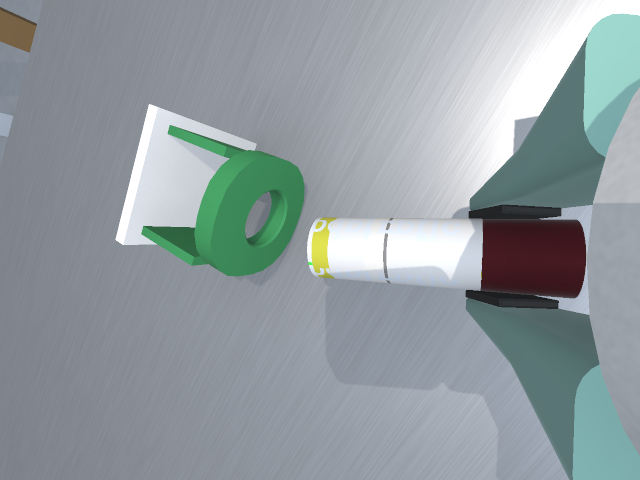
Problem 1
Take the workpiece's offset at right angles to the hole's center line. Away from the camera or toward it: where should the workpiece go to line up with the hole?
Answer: Away from it

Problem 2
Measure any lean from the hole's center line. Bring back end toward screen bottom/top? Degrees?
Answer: Toward screen bottom, 21°

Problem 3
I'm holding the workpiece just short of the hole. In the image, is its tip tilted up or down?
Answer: Down

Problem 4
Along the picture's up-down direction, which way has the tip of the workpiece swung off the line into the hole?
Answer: Downward
